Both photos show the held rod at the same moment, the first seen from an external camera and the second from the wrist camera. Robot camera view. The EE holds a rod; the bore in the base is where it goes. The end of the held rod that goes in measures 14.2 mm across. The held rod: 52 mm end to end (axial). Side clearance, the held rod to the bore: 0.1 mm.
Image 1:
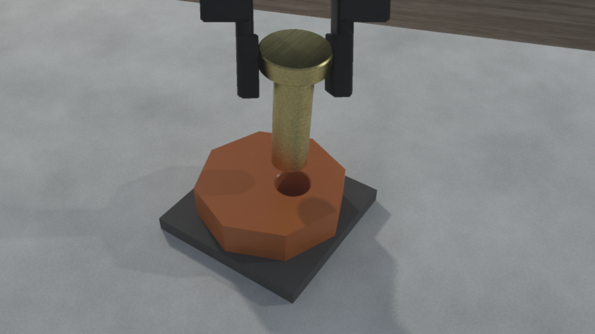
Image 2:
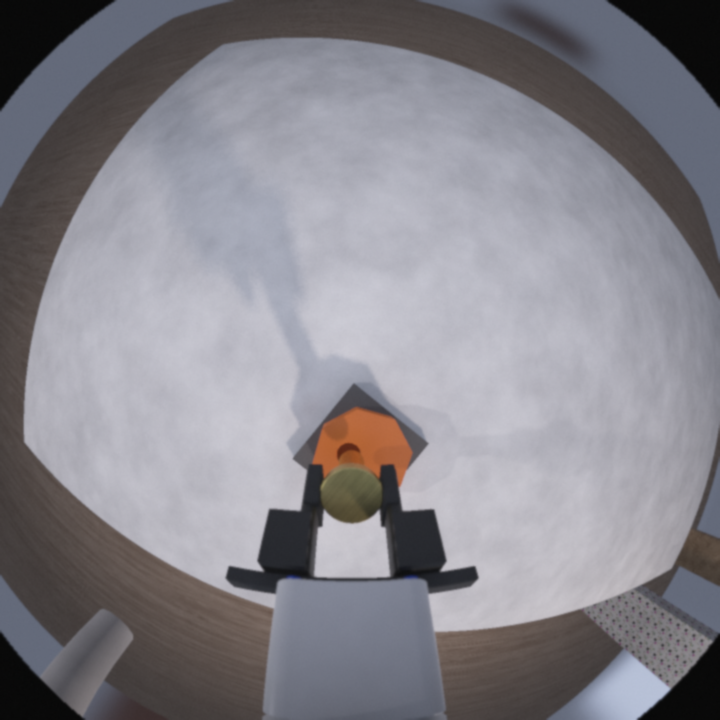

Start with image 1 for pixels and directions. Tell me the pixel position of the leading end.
(289, 162)

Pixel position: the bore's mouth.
(292, 182)

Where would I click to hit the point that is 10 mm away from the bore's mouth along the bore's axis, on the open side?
(293, 164)

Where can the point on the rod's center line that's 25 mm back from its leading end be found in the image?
(292, 111)

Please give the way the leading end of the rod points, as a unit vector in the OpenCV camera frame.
[-0.05, 0.72, 0.69]

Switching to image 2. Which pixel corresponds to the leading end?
(351, 461)

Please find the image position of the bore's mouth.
(348, 454)

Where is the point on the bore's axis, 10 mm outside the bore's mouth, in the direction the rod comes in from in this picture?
(349, 459)

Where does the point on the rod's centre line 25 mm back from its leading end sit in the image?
(351, 475)

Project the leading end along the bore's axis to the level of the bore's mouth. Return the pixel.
(351, 457)

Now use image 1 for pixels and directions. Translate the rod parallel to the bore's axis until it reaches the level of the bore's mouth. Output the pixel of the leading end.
(288, 180)

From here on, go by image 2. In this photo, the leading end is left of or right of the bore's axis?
Right

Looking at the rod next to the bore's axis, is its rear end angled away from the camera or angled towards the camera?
Towards

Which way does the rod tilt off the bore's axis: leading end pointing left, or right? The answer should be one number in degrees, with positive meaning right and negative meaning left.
+1

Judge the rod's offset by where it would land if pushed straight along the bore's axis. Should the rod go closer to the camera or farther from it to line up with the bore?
Closer
